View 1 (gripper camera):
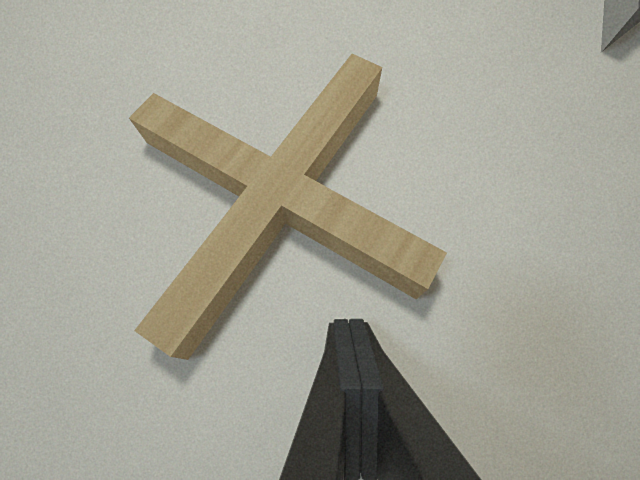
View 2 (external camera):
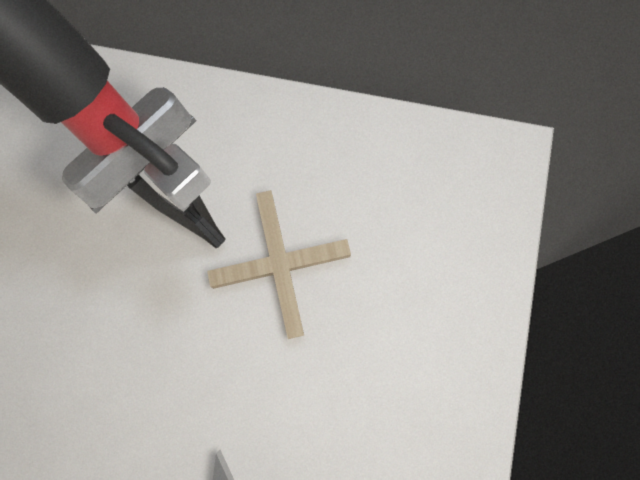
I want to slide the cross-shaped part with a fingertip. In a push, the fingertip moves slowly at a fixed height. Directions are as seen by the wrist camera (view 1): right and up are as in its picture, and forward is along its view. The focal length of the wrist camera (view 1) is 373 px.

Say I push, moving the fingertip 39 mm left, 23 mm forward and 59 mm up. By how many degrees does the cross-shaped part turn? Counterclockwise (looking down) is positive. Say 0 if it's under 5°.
-14

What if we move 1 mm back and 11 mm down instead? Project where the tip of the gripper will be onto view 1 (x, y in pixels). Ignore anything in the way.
(348, 382)

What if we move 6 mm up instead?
(348, 336)
